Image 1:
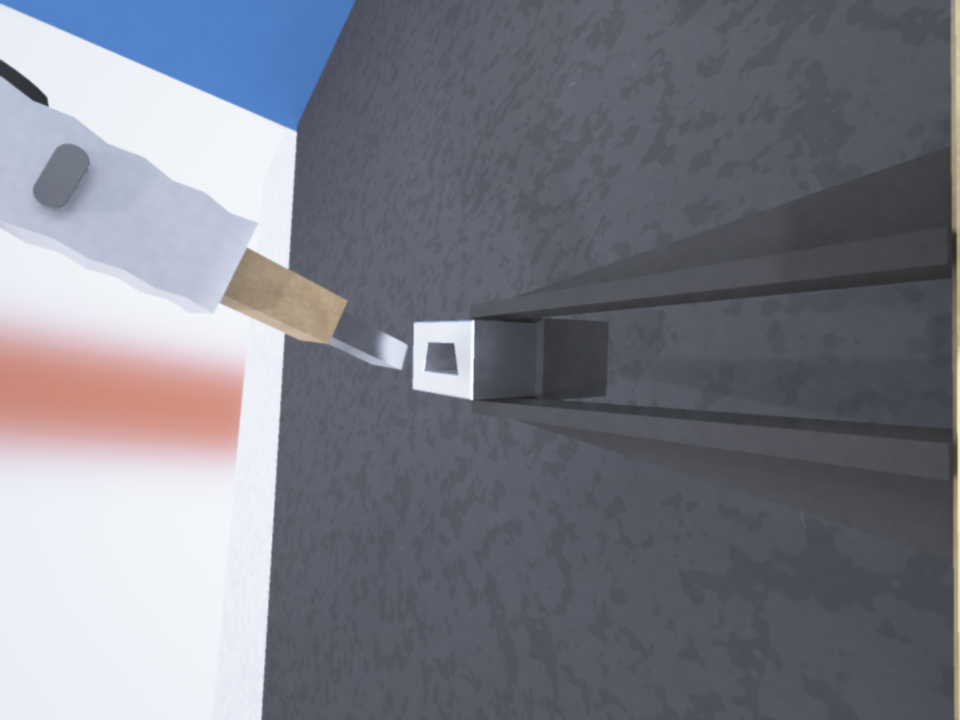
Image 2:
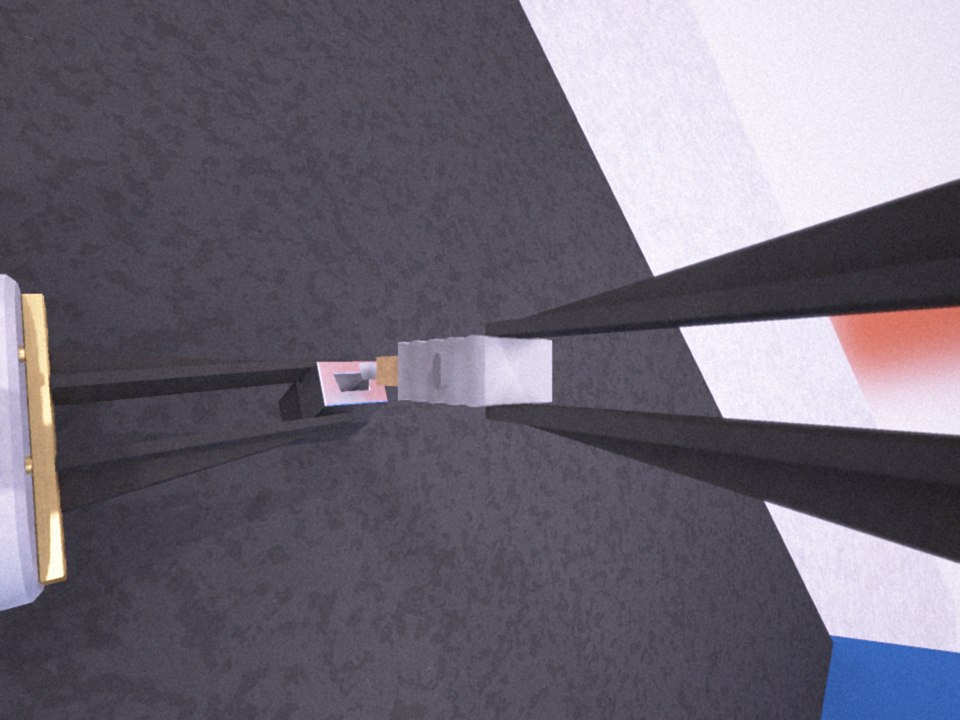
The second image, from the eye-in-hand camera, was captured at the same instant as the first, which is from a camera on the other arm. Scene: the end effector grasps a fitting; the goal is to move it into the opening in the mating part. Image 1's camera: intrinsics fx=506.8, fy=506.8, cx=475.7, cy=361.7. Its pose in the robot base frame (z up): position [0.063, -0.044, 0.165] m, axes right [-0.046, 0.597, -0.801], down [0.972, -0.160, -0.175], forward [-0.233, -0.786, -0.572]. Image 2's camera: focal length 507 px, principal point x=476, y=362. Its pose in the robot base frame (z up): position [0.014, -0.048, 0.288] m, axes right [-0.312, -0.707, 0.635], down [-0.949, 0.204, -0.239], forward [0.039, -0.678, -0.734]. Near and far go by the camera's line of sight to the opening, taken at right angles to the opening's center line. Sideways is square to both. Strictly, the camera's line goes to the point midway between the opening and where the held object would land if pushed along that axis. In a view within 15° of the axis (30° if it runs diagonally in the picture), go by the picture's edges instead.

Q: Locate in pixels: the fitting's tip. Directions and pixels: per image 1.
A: x=392, y=356
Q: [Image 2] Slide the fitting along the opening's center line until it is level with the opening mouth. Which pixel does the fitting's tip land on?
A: x=363, y=382
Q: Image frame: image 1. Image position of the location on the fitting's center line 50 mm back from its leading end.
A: x=189, y=256
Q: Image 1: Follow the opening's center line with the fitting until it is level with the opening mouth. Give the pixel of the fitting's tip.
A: x=431, y=355
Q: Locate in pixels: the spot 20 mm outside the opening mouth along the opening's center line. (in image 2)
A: x=373, y=362
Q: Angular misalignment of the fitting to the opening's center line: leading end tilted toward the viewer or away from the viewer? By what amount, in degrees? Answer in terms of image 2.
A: away, 16°
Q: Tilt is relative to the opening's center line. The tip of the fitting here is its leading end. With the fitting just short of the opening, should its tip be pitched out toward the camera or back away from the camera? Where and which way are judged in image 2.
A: Out toward the camera
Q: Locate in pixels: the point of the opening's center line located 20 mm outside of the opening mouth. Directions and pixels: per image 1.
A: x=369, y=358
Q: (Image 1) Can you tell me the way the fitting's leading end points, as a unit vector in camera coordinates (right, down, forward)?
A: [0.71, 0.39, 0.59]
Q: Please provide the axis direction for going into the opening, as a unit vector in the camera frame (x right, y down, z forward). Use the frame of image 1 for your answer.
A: [0.80, -0.01, 0.61]
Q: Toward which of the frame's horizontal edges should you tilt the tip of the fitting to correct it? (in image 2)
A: Toward the bottom edge
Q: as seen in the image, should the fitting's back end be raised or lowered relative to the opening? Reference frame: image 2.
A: it should be raised.
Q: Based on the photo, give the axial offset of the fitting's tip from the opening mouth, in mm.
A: 11.7 mm
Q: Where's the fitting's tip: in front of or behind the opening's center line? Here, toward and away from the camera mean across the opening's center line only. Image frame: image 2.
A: behind
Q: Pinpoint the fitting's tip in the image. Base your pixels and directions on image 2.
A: x=374, y=371
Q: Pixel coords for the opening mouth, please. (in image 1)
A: x=439, y=357
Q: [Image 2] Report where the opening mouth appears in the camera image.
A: x=353, y=381
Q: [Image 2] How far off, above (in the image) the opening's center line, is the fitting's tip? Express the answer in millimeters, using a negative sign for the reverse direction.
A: -2.8
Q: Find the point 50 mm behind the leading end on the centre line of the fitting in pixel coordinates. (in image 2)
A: x=442, y=371
